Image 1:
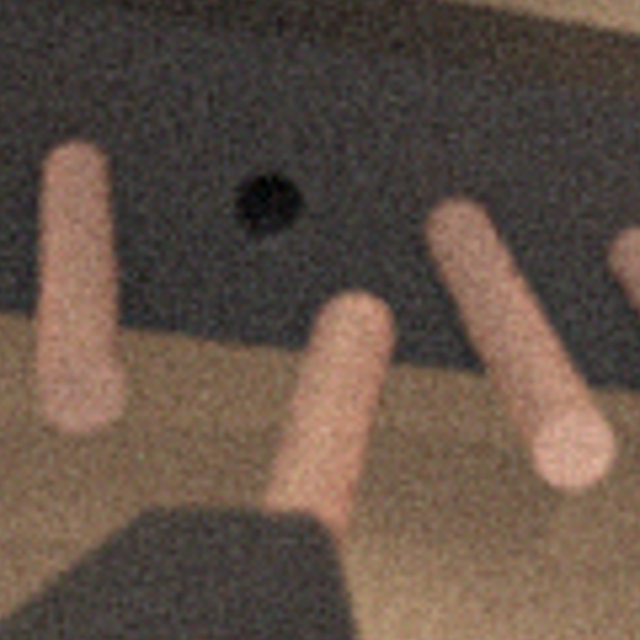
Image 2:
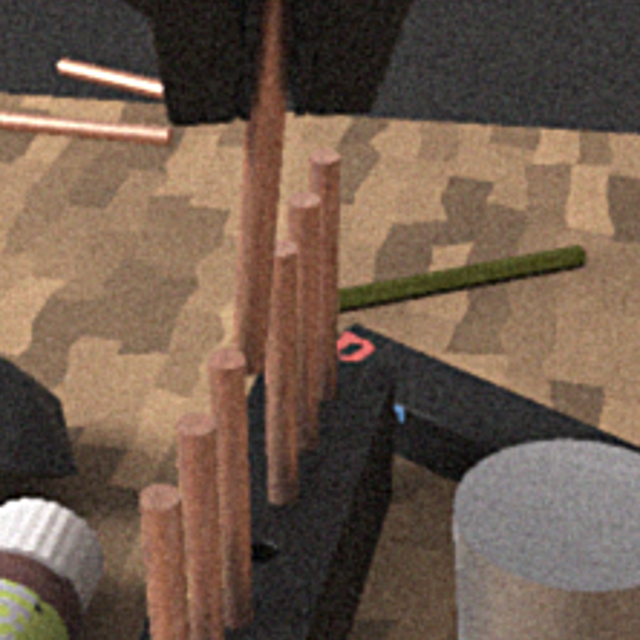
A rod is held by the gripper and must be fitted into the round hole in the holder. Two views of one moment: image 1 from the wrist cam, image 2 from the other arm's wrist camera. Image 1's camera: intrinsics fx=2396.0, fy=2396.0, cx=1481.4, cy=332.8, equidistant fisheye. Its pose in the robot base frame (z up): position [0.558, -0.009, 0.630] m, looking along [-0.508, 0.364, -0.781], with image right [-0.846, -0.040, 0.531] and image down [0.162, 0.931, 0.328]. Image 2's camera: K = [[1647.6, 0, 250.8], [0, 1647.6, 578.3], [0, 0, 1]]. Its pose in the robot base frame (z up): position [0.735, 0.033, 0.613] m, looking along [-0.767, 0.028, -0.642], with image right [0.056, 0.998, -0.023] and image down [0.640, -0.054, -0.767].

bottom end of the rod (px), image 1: [355, 330]
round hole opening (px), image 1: [269, 207]
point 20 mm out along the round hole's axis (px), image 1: [295, 298]
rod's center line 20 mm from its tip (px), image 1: [313, 491]
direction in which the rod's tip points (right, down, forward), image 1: [-0.31, -0.41, 0.86]
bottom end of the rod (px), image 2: [248, 363]
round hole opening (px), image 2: [261, 552]
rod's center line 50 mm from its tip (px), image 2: [270, 45]
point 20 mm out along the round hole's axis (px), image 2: [258, 438]
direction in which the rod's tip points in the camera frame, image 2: [-0.05, 0.59, 0.81]
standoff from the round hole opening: 30.3 mm
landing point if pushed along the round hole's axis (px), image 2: [253, 540]
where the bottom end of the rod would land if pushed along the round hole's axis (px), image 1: [306, 188]

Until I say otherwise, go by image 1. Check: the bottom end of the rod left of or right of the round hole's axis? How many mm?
right, 3.0 mm

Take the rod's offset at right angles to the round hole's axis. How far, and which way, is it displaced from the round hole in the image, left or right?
3.0 mm right

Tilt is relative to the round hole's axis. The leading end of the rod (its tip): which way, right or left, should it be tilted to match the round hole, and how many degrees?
Left, 14.5°

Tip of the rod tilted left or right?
Right

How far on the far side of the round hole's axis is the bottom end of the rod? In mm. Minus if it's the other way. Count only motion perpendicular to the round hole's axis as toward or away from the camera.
-0.4
